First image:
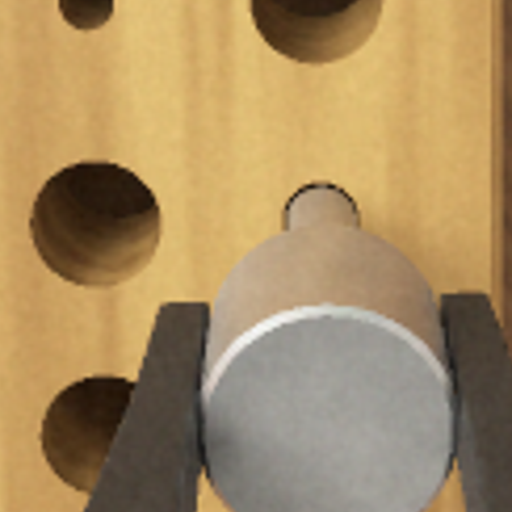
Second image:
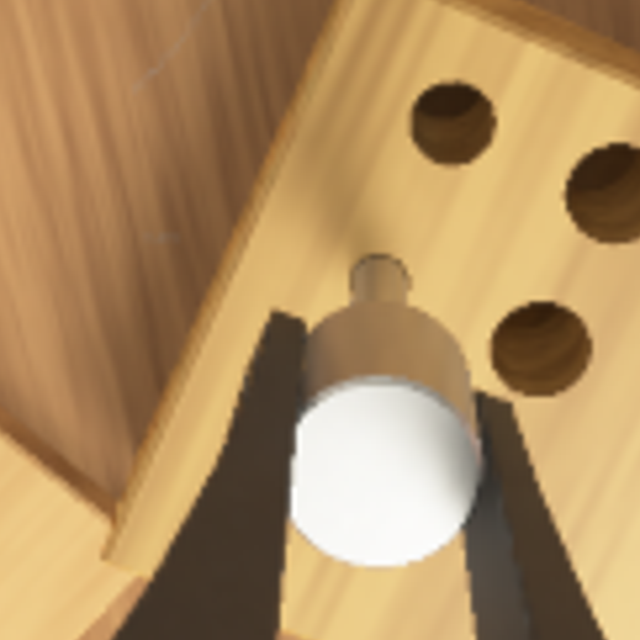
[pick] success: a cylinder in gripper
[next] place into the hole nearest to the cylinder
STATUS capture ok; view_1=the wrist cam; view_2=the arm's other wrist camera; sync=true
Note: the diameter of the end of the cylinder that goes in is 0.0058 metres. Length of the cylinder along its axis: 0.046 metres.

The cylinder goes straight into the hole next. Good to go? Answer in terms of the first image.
Yes. It's lined up and straight, so guide it straight in.
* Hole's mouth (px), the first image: x=320, y=219
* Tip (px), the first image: x=321, y=220
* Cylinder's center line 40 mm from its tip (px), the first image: x=327, y=399
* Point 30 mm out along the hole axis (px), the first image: x=324, y=343
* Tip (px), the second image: x=379, y=282
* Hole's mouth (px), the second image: x=379, y=282
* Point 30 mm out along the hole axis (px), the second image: x=379, y=396
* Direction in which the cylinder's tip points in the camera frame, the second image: [-0.01, -0.24, 0.97]
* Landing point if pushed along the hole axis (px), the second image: x=379, y=282
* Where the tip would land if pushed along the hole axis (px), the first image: x=321, y=220
